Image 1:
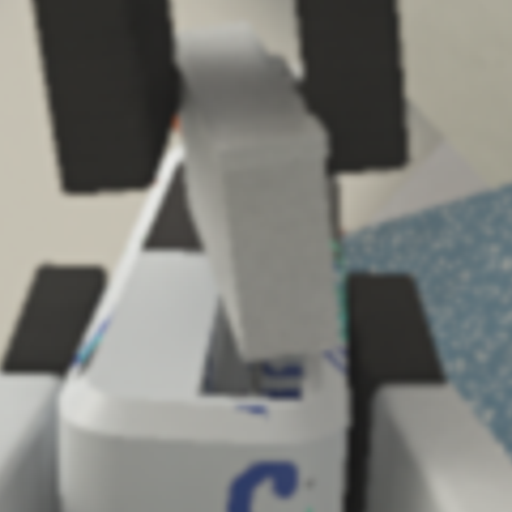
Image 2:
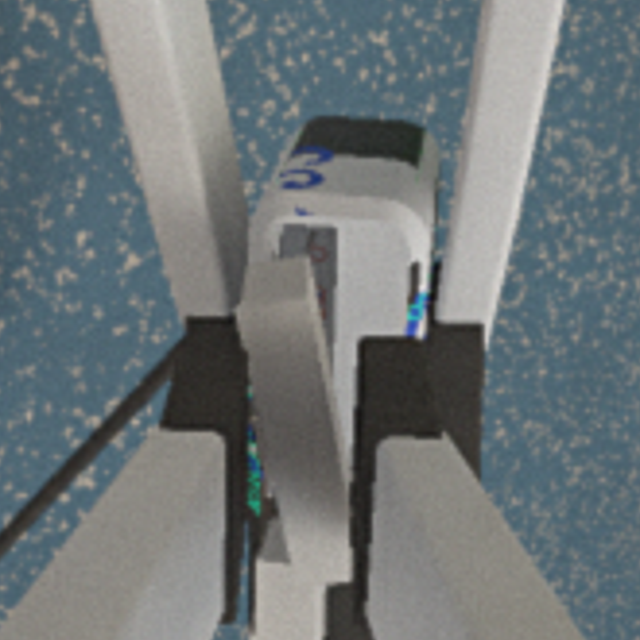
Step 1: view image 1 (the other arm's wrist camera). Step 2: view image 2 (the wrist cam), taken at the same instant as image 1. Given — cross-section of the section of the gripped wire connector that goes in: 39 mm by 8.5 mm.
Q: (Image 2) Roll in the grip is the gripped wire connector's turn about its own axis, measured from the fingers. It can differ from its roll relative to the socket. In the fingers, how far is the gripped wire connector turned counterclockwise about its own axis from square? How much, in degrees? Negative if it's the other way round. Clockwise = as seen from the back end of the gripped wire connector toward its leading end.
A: 12

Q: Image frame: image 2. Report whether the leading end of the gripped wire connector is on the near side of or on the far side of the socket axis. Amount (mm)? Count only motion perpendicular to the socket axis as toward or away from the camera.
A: far side, 3.5 mm

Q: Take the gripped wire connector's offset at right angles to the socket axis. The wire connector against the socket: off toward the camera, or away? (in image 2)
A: away

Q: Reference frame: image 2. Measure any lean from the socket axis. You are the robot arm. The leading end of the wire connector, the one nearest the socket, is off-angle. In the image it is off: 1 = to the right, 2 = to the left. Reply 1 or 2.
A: 2

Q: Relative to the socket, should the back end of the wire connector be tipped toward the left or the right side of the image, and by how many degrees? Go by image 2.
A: Toward the left side, 6 degrees

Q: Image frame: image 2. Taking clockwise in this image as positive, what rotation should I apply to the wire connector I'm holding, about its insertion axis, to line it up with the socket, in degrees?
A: +12°

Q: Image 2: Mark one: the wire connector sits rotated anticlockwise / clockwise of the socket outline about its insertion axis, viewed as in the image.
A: anticlockwise

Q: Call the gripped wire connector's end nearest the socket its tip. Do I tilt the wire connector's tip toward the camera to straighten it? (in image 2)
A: Yes.

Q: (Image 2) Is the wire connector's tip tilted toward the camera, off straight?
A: No.
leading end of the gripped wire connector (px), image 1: (255, 269)
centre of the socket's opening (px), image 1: (260, 316)
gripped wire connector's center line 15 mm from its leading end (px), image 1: (239, 125)
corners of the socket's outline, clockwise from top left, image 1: (228, 251), (309, 255), (302, 401), (196, 396)
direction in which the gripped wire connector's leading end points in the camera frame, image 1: [0.10, 0.93, 0.34]
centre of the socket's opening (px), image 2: (302, 352)
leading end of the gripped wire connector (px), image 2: (304, 388)
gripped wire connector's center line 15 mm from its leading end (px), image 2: (302, 434)
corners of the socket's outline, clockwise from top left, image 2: (273, 222), (338, 226), (329, 471), (270, 465)
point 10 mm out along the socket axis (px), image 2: (291, 386)
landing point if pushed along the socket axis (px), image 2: (307, 376)
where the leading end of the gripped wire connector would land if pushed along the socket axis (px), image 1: (254, 302)

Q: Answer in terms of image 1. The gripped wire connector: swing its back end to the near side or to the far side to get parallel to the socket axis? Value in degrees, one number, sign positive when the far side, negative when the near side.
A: 6

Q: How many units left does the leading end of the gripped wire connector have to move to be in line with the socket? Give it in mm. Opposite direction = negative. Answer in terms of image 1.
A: -0.6

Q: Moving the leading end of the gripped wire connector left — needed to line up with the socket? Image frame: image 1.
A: no
